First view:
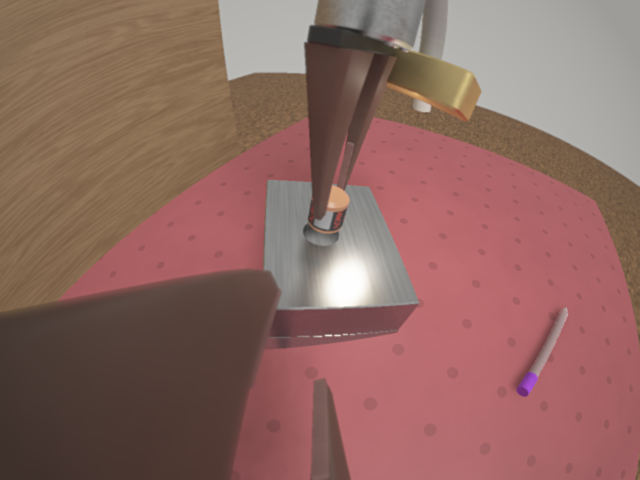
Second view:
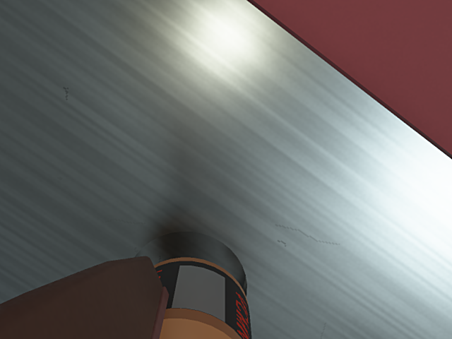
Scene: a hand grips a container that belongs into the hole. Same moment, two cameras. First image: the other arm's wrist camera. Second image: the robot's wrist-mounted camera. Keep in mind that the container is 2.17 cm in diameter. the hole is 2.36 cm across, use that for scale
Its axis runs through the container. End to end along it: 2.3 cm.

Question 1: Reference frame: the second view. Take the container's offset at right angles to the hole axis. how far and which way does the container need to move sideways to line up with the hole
0.8 mm left
